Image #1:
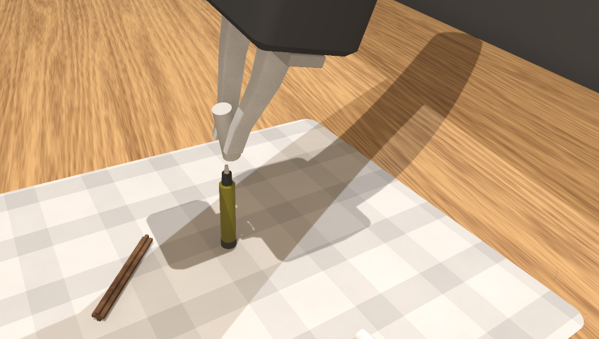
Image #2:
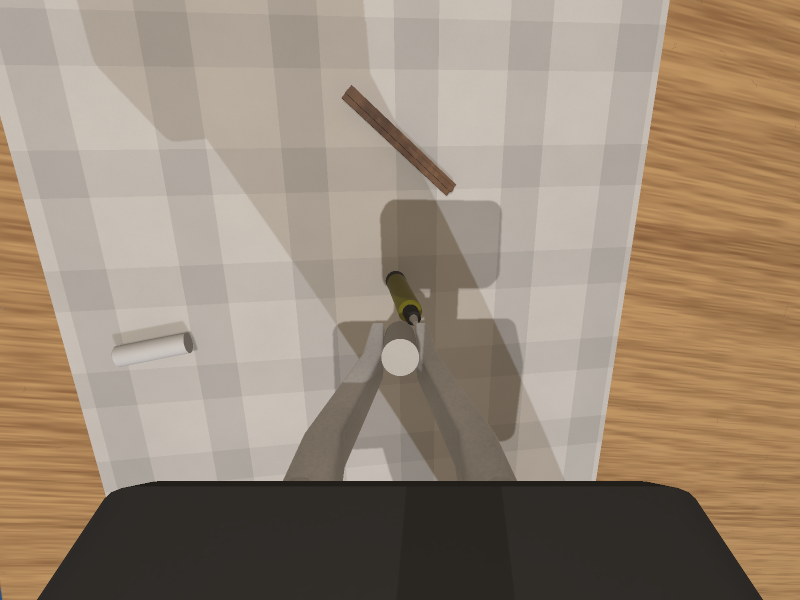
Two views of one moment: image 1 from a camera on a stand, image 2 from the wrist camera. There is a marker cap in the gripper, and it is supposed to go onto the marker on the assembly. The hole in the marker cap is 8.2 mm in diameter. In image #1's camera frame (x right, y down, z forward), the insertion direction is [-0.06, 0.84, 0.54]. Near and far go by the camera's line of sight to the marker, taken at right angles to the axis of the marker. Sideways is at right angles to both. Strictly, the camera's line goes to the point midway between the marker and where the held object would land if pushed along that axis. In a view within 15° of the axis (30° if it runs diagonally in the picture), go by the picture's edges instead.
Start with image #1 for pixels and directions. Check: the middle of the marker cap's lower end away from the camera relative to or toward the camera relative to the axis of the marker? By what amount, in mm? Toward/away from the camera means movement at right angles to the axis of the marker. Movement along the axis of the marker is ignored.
Toward, 7 mm
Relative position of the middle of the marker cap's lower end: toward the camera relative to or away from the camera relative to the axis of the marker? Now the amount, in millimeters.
Toward, 7 mm
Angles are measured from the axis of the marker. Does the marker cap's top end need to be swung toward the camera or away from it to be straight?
The top end needs to be swung away from the camera.
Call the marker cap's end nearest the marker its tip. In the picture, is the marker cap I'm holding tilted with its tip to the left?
No
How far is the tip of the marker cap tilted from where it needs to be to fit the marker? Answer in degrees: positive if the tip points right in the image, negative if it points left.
+8.1°
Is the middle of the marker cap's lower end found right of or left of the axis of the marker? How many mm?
Right, 3 mm
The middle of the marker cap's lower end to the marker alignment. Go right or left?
Left
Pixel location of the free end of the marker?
x=226, y=165
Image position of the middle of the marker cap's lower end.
x=231, y=155
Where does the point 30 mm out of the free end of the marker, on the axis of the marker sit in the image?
x=225, y=122
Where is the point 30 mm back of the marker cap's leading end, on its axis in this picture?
x=223, y=116
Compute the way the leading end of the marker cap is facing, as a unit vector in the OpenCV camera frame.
[0.05, 0.70, 0.72]
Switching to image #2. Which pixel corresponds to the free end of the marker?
x=415, y=323
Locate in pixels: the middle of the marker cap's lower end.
x=399, y=335
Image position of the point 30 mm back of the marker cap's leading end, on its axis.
x=400, y=353
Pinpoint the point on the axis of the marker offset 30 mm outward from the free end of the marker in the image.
x=430, y=354
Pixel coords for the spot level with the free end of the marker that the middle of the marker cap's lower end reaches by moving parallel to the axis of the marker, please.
x=395, y=324
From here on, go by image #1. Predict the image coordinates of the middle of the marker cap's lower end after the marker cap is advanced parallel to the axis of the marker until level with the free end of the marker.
x=232, y=171
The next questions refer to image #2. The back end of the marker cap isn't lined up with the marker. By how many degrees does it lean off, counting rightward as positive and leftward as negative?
-2.4°
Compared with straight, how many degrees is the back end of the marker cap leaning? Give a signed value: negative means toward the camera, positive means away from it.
-14.1°
